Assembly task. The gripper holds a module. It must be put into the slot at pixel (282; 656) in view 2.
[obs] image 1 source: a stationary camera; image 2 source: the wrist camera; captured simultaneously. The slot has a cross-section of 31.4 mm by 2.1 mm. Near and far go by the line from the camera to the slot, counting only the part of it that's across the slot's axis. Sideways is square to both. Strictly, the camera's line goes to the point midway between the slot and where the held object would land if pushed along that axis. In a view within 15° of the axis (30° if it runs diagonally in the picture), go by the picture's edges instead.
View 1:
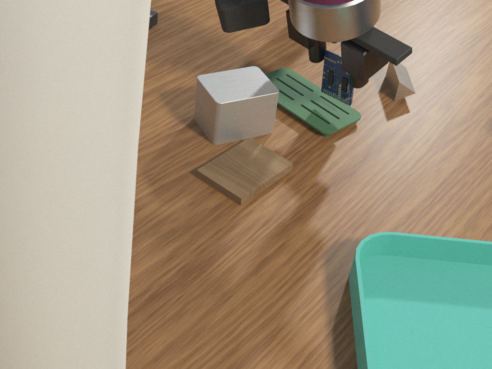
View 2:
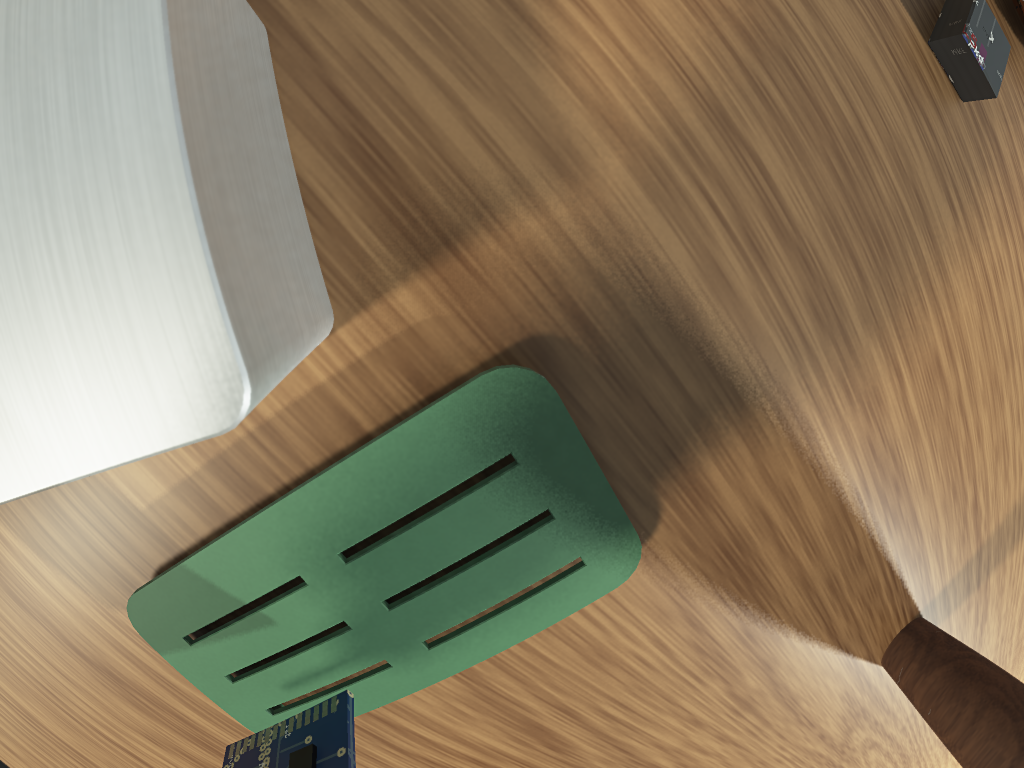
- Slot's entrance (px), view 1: (324, 109)
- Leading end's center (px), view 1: (336, 98)
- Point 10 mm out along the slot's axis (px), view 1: (326, 98)
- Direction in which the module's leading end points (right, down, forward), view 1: [-0.03, 0.82, 0.58]
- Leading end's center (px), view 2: (285, 722)
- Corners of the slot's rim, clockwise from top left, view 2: (225, 676), (343, 621), (351, 629), (232, 683)
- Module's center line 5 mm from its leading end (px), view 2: (282, 743)
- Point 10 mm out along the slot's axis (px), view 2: (272, 696)
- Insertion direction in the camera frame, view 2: [-0.18, -0.25, 0.95]
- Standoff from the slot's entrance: 9.8 mm
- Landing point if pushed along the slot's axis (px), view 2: (293, 683)
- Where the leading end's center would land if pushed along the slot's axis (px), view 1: (333, 109)

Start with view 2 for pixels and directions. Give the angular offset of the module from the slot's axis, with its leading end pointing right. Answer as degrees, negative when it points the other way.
-3.3

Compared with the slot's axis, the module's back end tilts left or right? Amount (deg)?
3.3 degrees right

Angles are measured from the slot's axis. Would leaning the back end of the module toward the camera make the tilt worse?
Yes

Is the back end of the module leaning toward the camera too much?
Yes

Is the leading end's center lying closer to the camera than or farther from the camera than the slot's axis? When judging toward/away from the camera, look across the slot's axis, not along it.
Farther

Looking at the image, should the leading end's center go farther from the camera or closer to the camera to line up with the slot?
Closer

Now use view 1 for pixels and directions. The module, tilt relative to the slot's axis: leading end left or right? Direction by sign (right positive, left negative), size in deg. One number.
5.0

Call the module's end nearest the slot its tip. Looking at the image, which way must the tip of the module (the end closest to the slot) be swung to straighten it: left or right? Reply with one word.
left
